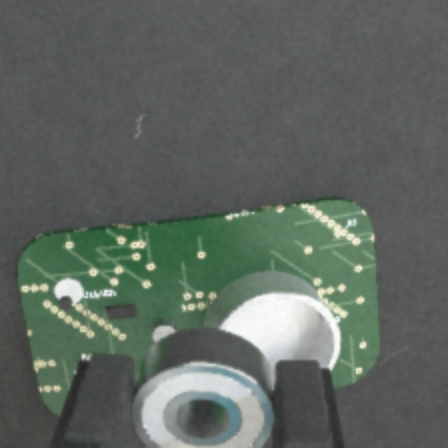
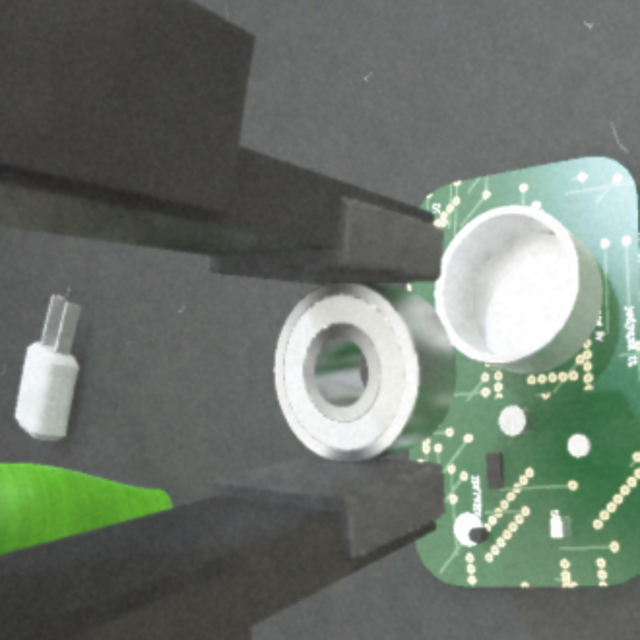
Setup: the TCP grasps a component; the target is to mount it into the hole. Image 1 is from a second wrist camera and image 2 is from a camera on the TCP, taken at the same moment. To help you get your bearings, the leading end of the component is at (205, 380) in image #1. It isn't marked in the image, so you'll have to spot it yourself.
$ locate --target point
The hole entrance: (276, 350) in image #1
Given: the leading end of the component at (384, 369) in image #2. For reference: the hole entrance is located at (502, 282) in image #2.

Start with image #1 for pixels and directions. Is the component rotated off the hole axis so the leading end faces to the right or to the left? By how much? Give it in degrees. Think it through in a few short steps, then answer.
Leading end at (205, 380)
10 mm back along its center line: (203, 407)
If it were straight, that would be at (211, 404)
The difference has a component of 8.9 px to the left
At about 4.91 px/mm, that's 8.9 / 4.91 = 1.8 mm
Its tail end leans asin(1.8 / 10) = 10° that way, so its leading end points to the right
=> 10° right
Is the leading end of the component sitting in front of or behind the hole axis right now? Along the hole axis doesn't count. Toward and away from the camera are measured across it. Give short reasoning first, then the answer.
Image #1: leading end at (205, 380), hole at (276, 350)
Image #2: leading end at (384, 369), hole at (502, 282)
Let g be the gap along the axis, d the offset away from image #1's camera, and s the offset to the right in image #1
s ≈ -17.9 mm
In image #1 it looks 0.4 mm out along the axis: 0.51 g + 0.86 d + 0.07 s = 0.4
In image #2 it looks 12.2 mm out along the axis: 0.51 g - 0.64 d + 0.58 s = 12.2
Solving: g = 26.8 mm, d = -14.0 mm
=> in front
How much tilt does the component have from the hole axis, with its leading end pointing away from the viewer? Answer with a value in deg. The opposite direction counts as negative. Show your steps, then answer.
Leading end at (205, 380)
10 mm back along its center line: (203, 407)
If it were straight, that would be at (211, 404)
The difference has a component of 1.5 px away from the viewer
At about 3.9 px/mm, that's 1.5 / 3.9 = 0.4 mm
Its tail end leans asin(0.4 / 10) = 2° that way, so its leading end points toward the viewer
=> -2
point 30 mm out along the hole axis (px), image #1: (305, 410)
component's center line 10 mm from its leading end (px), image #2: (354, 371)
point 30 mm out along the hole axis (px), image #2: (424, 242)
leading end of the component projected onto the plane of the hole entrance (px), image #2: (460, 386)
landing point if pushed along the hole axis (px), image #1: (192, 328)
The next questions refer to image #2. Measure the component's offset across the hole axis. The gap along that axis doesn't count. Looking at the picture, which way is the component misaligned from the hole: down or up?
Down
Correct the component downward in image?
No
